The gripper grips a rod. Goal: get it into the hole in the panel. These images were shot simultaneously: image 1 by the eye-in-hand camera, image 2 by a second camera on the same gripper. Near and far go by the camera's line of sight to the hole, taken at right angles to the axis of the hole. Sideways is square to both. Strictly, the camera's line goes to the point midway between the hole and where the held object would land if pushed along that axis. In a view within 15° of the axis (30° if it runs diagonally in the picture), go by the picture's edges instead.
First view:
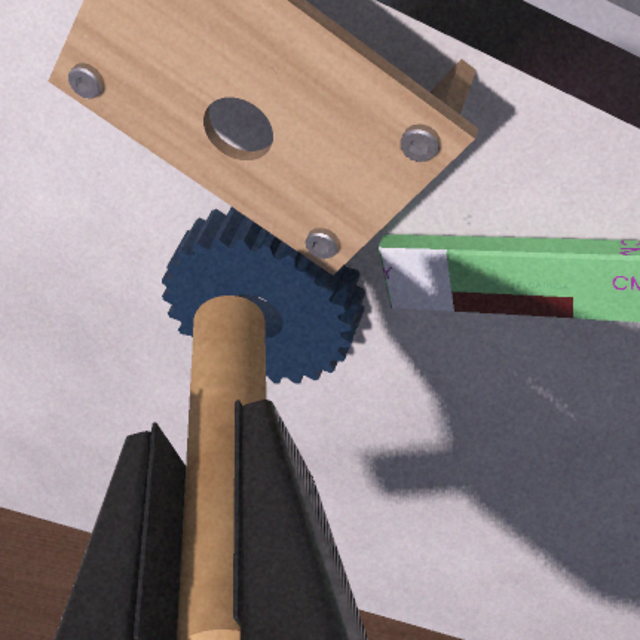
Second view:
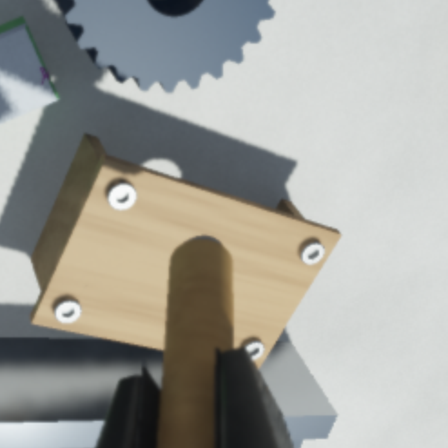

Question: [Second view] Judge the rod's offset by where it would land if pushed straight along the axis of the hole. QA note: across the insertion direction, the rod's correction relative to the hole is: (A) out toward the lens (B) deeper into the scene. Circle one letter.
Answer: B
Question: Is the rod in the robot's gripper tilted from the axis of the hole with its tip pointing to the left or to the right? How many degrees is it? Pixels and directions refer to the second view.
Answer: right, 20.3 degrees
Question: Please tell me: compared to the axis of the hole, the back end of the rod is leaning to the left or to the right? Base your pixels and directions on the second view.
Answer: left
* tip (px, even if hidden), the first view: (229, 318)
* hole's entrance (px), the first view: (238, 129)
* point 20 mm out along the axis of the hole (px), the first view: (190, 211)
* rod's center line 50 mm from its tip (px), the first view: (224, 599)
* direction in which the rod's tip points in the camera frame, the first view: [0.01, -0.73, 0.69]
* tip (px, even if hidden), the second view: (201, 259)
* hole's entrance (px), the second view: (198, 259)
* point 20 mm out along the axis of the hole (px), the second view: (231, 316)
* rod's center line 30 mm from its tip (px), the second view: (197, 392)
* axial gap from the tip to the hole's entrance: 0.0233 m
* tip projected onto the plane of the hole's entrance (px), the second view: (162, 194)
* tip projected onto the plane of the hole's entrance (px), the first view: (277, 221)
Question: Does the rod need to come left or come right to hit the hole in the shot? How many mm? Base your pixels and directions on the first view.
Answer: Left, 12.5 mm
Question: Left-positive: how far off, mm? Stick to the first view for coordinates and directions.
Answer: -12.5 mm
